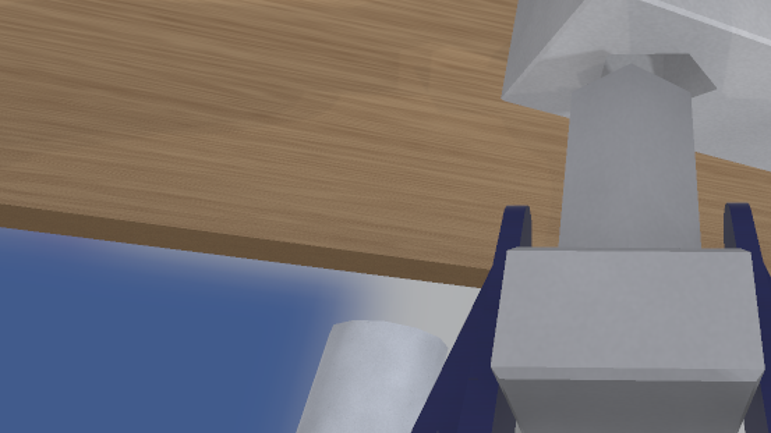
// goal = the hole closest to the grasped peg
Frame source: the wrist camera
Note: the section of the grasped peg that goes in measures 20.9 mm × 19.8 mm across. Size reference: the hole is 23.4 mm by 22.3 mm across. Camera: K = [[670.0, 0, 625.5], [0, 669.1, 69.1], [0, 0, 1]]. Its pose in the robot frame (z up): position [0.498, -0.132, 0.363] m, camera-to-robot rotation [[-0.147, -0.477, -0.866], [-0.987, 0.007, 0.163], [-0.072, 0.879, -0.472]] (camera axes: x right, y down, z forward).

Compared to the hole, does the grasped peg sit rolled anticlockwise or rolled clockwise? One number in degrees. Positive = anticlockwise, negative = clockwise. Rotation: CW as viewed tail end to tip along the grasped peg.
28

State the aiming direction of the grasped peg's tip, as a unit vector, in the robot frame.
[-0.23, 0.09, -0.97]

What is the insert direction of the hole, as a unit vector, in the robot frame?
[0.00, 0.00, -1.00]

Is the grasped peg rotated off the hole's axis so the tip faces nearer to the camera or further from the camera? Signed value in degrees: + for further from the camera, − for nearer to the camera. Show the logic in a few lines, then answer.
If it were straight, the grasped peg would be seen about 65° from end-on
It's seen about 51° from end-on
Its tail end leans 65 - 51 = 14° nearer to the camera, so its tip points further from the camera
Final answer: 14

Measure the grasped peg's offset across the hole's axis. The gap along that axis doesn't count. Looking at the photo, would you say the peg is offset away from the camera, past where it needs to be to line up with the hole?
No

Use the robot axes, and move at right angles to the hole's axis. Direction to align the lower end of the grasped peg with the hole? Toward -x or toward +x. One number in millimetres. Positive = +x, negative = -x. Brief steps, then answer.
Move to the right ≈ 3.9 mm, along [-0.15, -0.99, 0.00]
Move further from the camera ≈ 3.1 mm, along [-0.99, 0.15, 0.00]
x: 3.9 × -0.15 + 3.1 × -0.99 = -3.7 mm
Final answer: -3.7

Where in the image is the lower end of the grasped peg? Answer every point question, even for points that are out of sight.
(631, 104)

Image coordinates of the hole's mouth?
(654, 80)

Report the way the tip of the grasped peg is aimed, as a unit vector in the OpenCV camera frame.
[0.01, -0.74, 0.67]

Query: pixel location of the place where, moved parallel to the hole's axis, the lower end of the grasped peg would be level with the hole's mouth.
(633, 71)
